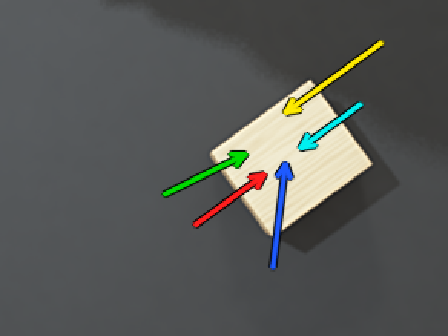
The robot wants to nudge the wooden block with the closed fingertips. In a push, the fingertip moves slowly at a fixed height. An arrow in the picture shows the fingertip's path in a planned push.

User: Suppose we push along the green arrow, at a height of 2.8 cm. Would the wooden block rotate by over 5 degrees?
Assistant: Yes.
